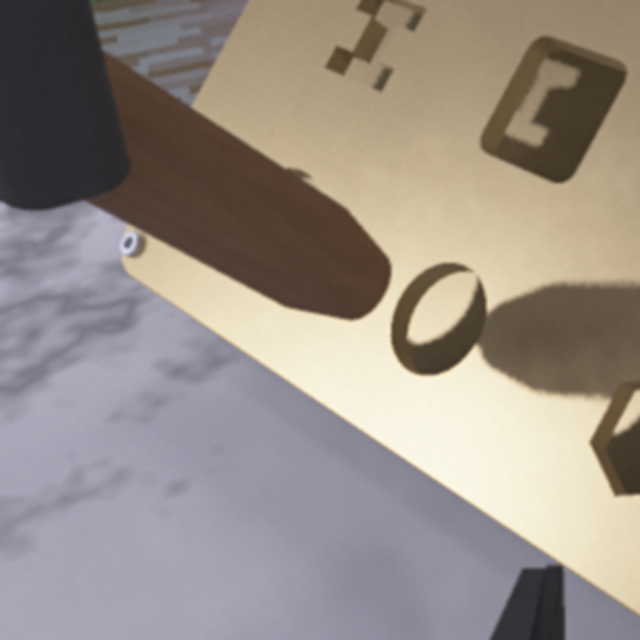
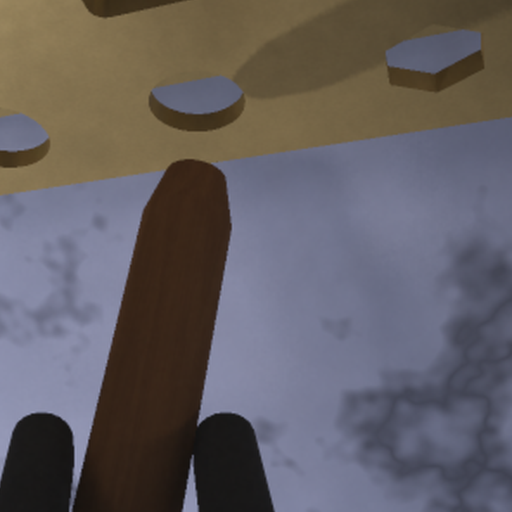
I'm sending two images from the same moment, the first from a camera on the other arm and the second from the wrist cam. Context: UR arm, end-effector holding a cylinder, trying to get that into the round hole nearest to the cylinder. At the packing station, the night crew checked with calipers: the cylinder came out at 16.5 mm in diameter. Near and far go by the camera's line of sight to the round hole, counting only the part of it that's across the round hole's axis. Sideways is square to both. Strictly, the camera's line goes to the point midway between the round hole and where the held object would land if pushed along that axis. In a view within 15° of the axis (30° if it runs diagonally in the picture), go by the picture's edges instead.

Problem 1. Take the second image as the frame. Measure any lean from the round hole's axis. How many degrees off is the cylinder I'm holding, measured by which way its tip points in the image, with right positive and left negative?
8°
